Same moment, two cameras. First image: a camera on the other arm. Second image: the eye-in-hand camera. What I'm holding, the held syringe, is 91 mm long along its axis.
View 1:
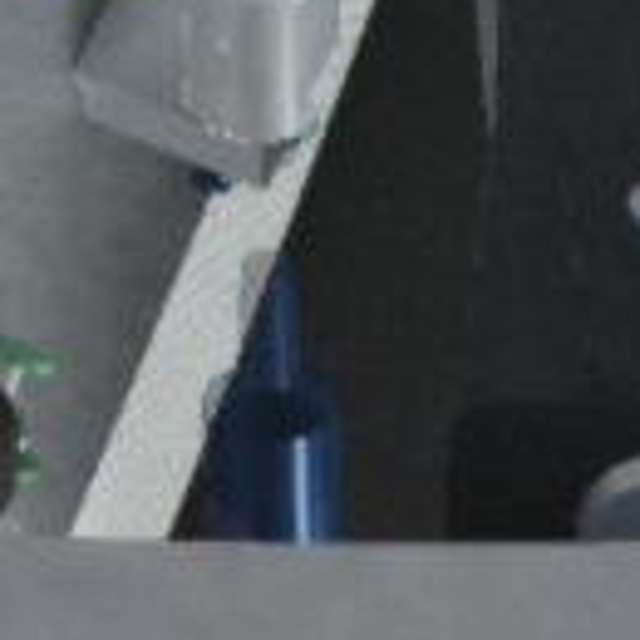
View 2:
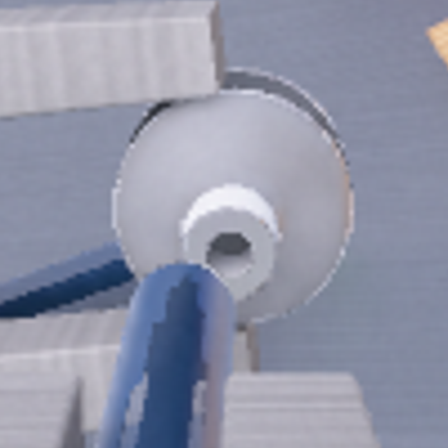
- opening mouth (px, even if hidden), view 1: (258, 104)
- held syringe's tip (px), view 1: (266, 264)
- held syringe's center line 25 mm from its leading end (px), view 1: (272, 505)
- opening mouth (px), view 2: (229, 255)
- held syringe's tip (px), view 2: (187, 280)
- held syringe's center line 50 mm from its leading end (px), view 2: (164, 430)
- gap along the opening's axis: 11.9 mm
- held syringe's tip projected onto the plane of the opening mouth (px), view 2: (191, 254)
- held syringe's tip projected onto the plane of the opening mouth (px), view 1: (263, 134)

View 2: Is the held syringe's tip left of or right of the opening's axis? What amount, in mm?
left, 4.3 mm

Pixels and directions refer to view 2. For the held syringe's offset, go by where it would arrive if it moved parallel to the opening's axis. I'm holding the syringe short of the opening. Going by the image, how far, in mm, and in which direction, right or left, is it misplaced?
4.3 mm, left
